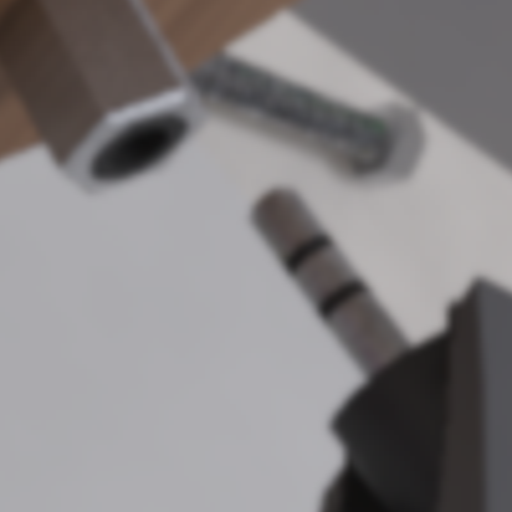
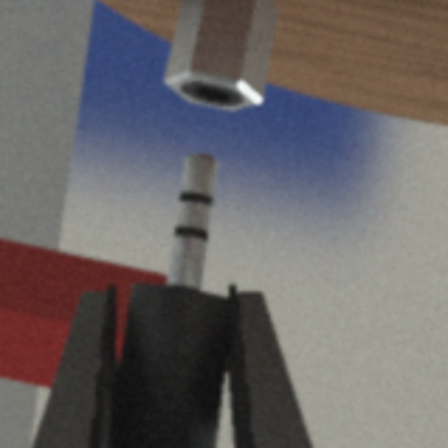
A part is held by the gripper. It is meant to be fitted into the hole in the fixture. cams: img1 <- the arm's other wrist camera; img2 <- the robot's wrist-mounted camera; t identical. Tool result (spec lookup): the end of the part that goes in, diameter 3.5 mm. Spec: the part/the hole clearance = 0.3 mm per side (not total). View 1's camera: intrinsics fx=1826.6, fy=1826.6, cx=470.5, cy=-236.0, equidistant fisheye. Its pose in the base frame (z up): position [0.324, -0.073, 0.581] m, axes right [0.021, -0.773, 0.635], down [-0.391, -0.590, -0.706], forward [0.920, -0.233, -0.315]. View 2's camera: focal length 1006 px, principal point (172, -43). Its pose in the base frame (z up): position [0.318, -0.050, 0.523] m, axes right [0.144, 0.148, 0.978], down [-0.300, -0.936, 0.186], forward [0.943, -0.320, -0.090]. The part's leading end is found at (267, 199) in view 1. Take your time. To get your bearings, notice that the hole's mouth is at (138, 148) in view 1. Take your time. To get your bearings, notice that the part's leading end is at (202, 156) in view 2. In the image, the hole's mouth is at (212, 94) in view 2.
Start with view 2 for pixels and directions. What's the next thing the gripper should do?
Tilt the part's back end 3° left and 2° closer to the camera, pivoting on its tip. Move the part 8.3 mm closer to the camera. Then guide it straight in.

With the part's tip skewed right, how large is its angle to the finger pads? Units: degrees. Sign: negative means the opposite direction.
9

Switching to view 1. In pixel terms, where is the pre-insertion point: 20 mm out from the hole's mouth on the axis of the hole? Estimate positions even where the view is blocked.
(312, 436)

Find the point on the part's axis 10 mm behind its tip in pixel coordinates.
(362, 326)

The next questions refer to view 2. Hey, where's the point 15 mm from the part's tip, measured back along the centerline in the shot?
(181, 303)

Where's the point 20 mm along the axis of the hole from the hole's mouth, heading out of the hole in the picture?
(171, 297)

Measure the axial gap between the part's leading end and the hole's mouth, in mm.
4.3

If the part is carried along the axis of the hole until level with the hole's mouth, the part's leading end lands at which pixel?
(210, 118)

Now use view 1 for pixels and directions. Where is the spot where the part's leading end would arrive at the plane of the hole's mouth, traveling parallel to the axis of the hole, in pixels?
(233, 144)
